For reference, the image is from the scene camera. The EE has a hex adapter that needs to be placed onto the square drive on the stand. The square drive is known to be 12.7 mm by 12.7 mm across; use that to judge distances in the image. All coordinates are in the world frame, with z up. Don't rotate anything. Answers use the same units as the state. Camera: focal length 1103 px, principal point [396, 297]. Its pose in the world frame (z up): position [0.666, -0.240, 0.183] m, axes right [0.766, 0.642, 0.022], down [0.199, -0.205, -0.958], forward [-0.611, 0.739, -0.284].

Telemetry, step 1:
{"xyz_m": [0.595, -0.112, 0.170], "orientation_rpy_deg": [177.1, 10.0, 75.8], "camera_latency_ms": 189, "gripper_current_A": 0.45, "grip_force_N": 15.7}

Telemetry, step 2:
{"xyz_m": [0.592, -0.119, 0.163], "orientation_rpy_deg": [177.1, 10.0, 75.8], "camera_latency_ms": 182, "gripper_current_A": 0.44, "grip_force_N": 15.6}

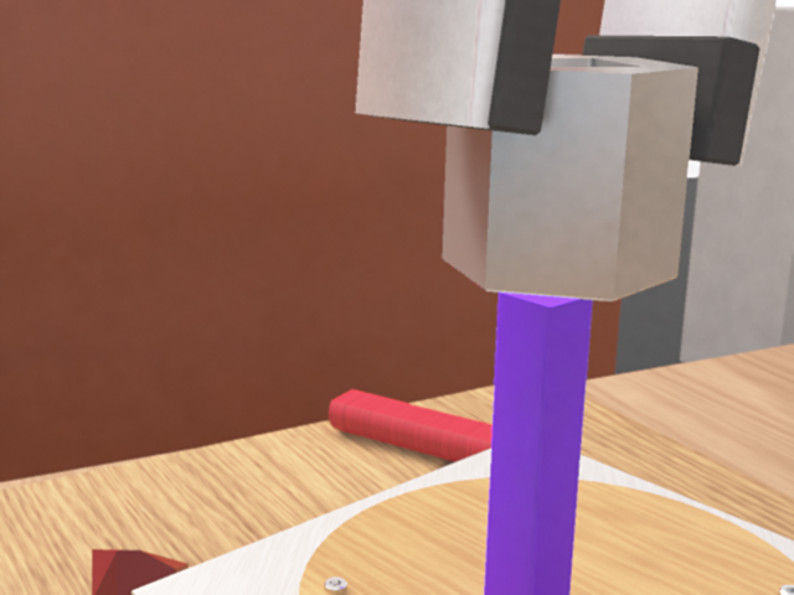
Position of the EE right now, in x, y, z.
[0.592, -0.119, 0.163]
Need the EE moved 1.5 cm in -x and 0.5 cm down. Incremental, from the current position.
[-0.015, 0.000, -0.005]
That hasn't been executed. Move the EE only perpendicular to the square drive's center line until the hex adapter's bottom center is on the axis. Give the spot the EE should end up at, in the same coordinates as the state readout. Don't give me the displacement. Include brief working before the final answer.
Now at [0.592, -0.119, 0.163]
Move by [-0.030, 0.046, 0.000]
x: 0.592 - 0.030 = 0.562
y: -0.119 + 0.046 = -0.073
z: 0.163 + 0.000 = 0.163
=> [0.562, -0.073, 0.163]
